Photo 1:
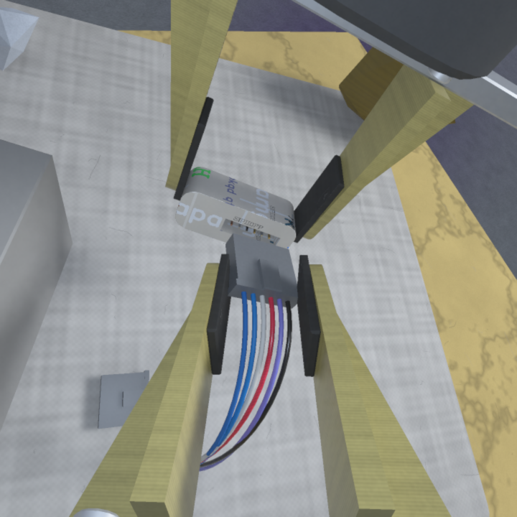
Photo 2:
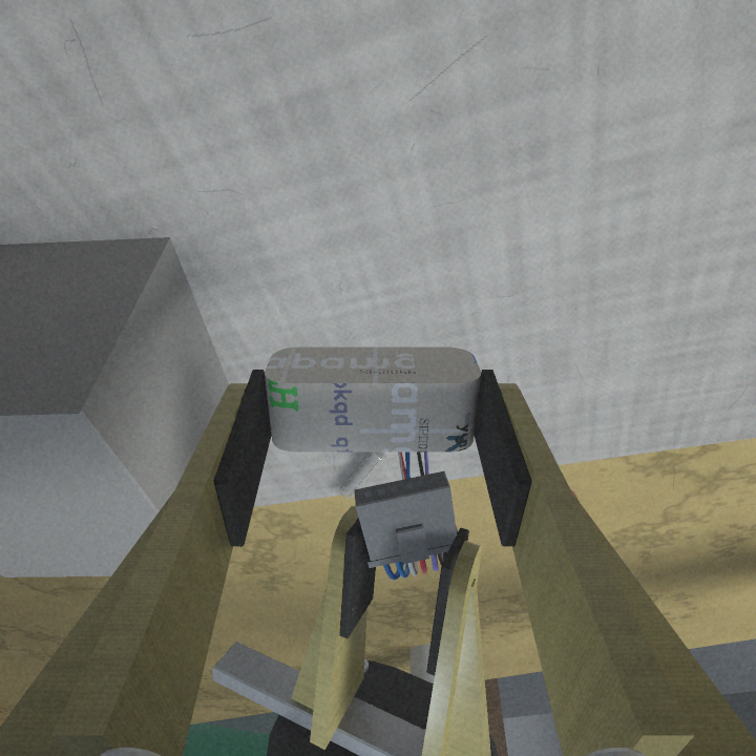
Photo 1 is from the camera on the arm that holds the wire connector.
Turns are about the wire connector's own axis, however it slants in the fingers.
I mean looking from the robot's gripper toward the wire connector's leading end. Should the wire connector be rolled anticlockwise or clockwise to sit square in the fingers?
Anticlockwise
